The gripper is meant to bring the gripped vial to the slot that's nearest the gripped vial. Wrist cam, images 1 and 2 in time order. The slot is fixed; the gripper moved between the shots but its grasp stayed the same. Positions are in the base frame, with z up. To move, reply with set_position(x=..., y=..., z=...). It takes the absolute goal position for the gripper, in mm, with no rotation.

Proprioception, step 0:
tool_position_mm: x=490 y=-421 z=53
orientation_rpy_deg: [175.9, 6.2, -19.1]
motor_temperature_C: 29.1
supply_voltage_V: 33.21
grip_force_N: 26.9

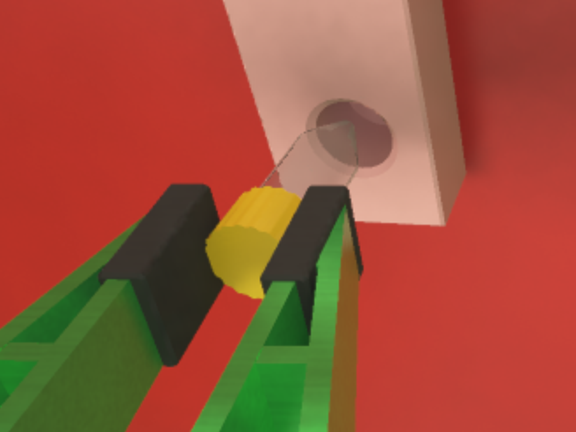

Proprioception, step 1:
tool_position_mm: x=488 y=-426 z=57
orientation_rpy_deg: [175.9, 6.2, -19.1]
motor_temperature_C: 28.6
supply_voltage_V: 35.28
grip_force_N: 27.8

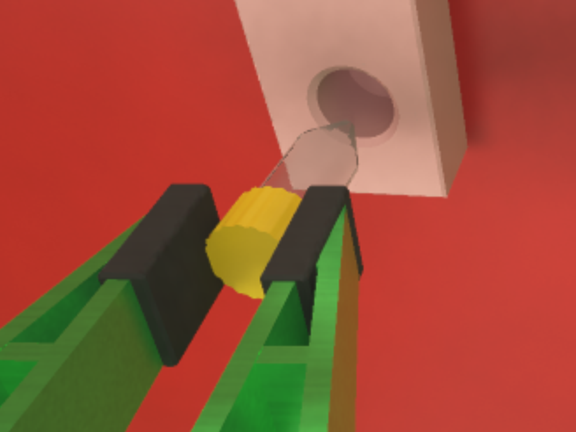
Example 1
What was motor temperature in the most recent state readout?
28.6 C
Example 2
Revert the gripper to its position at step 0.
set_position(x=490, y=-421, z=53)
